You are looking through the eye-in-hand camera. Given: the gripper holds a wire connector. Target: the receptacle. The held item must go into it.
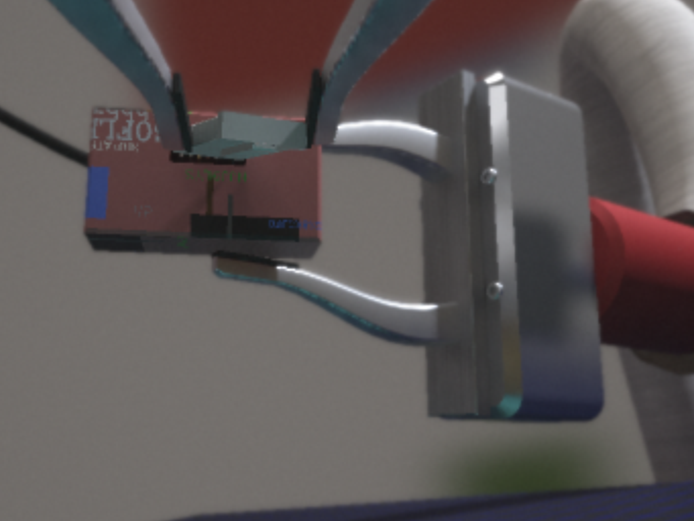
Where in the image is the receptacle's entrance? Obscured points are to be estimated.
(207, 153)

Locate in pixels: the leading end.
(208, 146)

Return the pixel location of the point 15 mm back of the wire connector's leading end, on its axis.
(239, 137)

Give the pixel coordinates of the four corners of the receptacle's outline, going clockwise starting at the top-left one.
(169, 141), (246, 145), (245, 165), (168, 162)

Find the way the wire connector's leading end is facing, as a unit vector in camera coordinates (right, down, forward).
[-0.50, -0.08, 0.86]

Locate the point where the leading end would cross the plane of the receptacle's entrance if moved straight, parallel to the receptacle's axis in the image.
(207, 154)

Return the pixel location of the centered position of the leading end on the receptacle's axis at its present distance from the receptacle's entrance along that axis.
(208, 145)

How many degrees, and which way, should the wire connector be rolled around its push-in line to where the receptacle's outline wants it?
3° clockwise.

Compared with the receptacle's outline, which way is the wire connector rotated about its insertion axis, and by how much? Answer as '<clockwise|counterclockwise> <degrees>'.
counterclockwise 3

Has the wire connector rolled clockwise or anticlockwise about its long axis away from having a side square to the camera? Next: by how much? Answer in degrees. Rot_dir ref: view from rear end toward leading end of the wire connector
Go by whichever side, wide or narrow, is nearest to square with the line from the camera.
20° clockwise

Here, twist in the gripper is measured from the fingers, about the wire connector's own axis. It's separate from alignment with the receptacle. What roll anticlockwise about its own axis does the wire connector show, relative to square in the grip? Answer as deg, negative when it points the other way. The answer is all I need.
-5

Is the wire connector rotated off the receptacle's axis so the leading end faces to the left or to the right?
left

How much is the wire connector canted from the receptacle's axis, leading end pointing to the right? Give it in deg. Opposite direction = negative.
-25

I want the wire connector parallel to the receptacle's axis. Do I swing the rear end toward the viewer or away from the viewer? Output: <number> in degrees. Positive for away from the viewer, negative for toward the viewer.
16
